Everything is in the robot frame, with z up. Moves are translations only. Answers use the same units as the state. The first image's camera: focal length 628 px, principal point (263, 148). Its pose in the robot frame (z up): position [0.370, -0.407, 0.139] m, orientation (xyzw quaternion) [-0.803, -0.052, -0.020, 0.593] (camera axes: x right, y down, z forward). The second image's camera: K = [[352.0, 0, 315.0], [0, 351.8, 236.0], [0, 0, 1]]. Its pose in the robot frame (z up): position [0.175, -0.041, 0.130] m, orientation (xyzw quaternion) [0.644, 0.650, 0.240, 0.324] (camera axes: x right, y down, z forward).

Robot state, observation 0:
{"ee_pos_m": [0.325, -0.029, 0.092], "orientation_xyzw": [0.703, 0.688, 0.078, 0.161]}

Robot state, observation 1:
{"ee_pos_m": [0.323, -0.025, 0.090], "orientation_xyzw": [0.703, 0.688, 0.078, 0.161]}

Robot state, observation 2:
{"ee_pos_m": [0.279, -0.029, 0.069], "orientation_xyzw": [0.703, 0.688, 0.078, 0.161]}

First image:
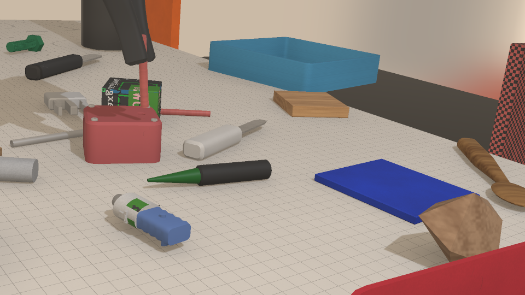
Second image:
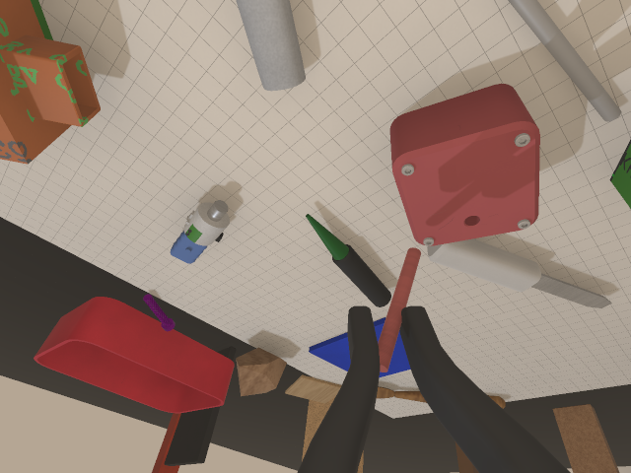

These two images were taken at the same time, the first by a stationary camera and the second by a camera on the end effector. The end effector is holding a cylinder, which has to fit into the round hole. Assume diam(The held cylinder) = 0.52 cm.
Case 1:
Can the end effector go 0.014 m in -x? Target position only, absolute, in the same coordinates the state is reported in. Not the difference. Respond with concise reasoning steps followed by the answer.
Now at [0.279, -0.029, 0.069]
Move by [-0.014, 0.000, 0.000]
x: 0.279 - 0.014 = 0.265
y: -0.029 + 0.000 = -0.029
z: 0.069 + 0.000 = 0.069
=> [0.265, -0.029, 0.069]

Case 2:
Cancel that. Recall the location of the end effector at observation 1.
[0.323, -0.025, 0.090]
